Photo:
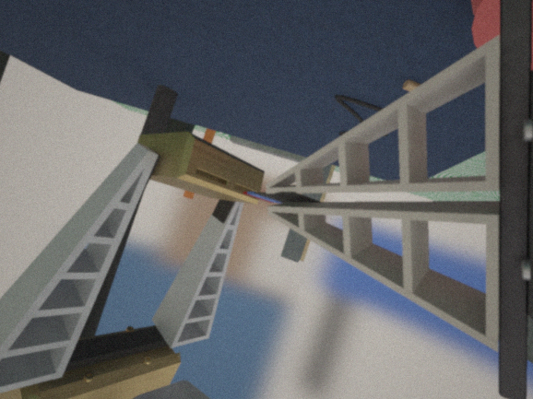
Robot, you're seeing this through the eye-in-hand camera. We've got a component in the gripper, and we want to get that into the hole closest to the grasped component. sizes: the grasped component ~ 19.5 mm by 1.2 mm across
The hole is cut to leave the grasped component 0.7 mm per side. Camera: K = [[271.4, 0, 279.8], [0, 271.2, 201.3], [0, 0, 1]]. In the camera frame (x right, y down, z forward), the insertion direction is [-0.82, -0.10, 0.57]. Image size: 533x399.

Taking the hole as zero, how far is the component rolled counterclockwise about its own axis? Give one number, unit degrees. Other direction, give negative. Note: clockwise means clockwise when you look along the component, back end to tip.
-1
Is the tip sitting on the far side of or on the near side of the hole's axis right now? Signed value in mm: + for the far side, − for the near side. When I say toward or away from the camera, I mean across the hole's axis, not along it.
-4.6
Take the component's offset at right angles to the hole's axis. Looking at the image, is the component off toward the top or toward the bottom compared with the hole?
It's off toward the bottom of the image.
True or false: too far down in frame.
True
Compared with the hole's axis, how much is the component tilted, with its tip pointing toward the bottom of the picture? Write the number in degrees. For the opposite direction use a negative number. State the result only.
4
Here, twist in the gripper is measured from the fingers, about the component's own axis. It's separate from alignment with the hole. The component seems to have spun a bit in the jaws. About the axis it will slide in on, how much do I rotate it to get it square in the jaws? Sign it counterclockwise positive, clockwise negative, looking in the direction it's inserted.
21°
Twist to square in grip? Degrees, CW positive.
-21°
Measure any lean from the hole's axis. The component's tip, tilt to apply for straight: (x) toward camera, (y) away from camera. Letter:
x
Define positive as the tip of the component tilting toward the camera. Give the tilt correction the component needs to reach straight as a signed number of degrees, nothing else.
14
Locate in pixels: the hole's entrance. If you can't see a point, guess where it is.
(247, 190)
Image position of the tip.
(257, 197)
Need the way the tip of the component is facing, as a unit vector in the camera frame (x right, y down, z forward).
[-0.66, -0.02, 0.75]
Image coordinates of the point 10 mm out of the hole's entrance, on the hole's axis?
(260, 191)
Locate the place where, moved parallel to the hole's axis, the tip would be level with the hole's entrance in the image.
(241, 195)
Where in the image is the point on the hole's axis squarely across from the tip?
(263, 192)
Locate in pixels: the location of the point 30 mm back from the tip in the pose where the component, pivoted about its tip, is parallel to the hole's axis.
(305, 203)
